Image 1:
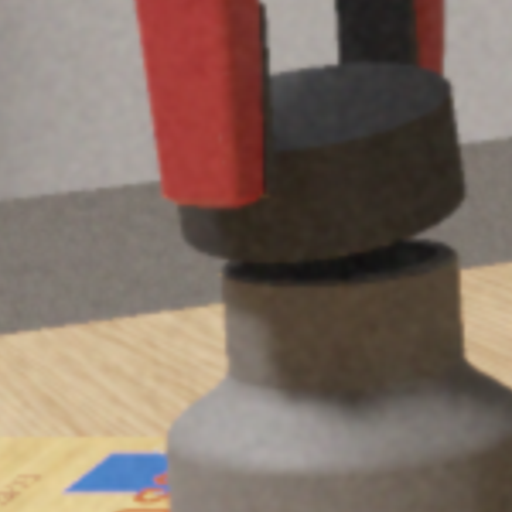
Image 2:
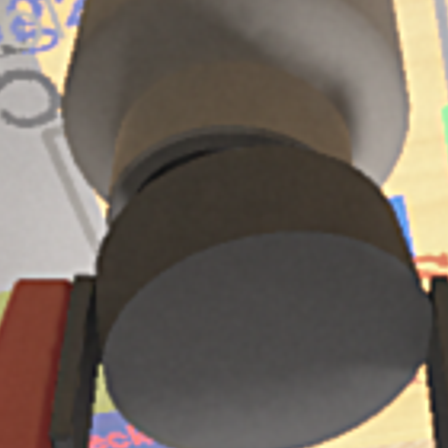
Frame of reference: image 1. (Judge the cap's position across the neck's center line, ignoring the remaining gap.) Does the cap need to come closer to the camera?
No.
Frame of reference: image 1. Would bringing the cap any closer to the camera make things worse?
Yes
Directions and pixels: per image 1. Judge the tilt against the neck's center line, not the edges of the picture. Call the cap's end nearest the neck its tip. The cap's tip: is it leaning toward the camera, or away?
away
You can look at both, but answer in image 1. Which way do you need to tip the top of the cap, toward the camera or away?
away
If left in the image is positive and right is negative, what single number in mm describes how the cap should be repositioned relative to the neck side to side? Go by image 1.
-1.4 mm
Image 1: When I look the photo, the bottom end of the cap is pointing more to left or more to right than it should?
right
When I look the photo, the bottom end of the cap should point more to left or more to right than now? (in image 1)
left
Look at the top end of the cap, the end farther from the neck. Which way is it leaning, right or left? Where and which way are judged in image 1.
Left
